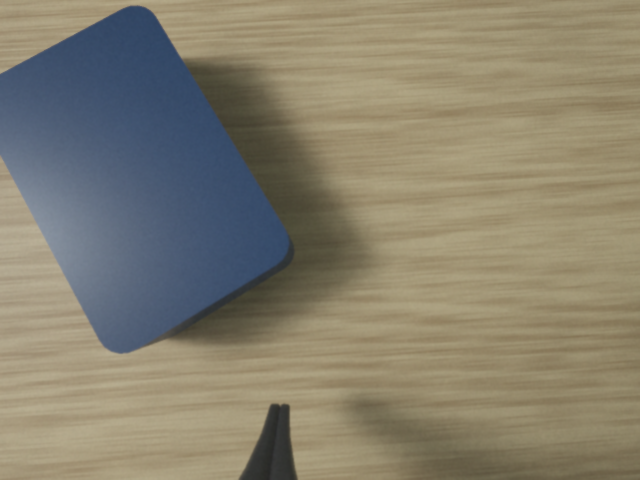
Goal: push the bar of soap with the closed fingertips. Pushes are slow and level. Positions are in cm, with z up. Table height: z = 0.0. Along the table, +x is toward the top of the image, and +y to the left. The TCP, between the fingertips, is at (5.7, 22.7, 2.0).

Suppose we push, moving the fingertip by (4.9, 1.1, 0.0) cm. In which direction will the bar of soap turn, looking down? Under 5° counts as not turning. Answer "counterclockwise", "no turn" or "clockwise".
counterclockwise

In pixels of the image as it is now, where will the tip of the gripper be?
(244, 236)

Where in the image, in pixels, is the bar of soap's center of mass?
(149, 182)

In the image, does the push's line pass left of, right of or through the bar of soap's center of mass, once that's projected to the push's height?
Right of it

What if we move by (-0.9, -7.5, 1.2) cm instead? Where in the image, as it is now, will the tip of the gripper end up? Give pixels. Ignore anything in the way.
(588, 471)

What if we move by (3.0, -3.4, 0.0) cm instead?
(401, 304)

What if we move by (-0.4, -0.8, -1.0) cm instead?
(310, 417)

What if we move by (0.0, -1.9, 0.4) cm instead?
(349, 419)
